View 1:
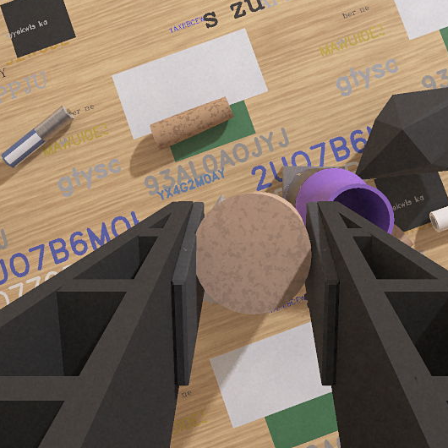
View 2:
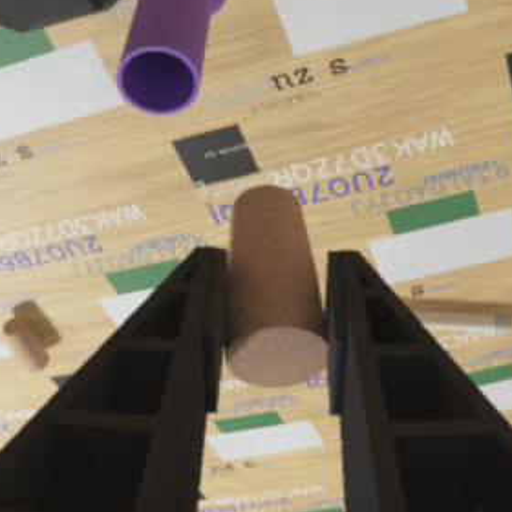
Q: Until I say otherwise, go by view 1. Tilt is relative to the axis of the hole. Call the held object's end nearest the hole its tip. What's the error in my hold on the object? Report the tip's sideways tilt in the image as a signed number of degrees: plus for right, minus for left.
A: 4°
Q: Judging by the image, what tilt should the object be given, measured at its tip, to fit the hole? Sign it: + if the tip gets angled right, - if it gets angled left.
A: -4°
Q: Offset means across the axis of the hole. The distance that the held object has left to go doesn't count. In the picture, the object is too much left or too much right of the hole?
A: Too much left
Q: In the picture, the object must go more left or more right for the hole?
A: More right
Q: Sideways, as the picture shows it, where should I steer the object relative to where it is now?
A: Further right
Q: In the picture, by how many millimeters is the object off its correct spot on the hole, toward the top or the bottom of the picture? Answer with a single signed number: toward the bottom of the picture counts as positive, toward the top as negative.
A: -1.6 mm
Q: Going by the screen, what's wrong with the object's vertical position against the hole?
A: It's high
